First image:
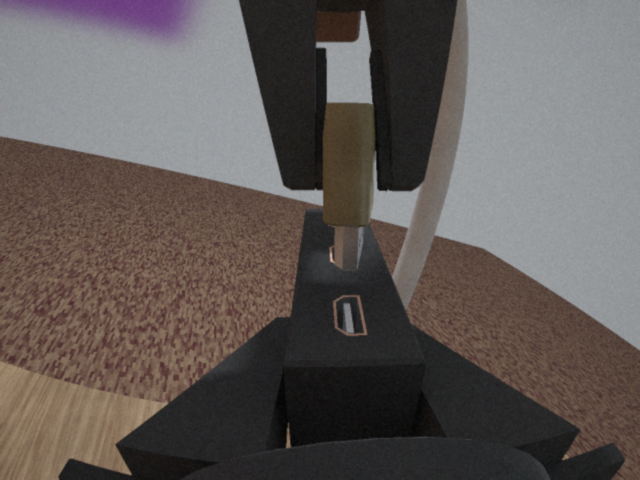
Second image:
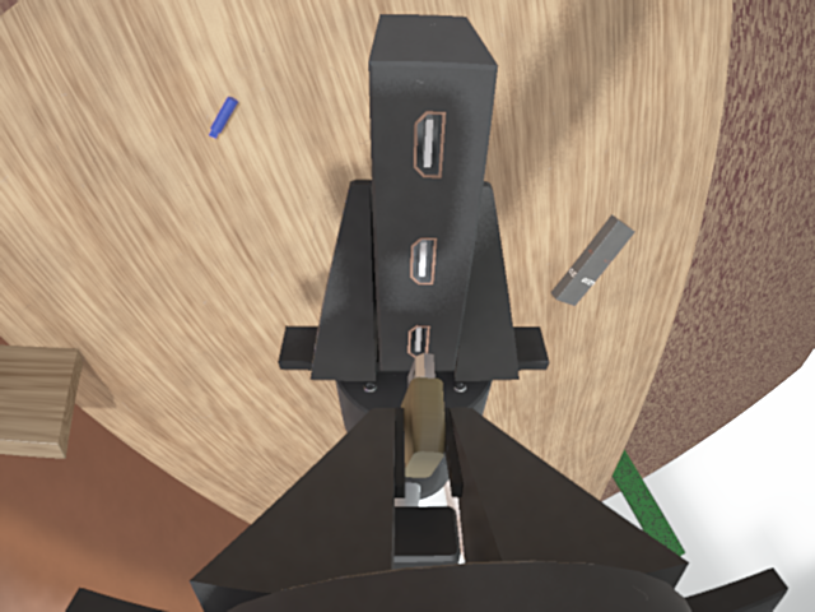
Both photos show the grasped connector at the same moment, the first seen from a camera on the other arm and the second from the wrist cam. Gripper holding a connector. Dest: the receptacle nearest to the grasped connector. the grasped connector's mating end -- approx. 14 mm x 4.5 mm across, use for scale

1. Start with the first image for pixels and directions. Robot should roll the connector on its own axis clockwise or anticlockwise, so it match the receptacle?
anticlockwise
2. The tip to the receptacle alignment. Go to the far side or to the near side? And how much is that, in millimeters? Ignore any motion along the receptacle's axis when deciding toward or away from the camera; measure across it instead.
near side, 3.3 mm
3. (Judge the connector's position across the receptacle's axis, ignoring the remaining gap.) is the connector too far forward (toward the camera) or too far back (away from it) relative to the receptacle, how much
too far back, 3.3 mm
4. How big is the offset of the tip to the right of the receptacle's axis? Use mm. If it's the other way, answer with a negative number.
-0.4
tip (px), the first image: (348, 256)
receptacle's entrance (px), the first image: (348, 313)
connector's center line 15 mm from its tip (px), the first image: (350, 182)
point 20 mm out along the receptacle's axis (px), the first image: (352, 220)
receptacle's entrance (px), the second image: (418, 342)
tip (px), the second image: (419, 367)
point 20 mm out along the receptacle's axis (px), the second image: (420, 399)
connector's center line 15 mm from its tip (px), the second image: (421, 414)
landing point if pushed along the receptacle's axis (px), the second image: (418, 335)
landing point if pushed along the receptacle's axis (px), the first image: (347, 305)
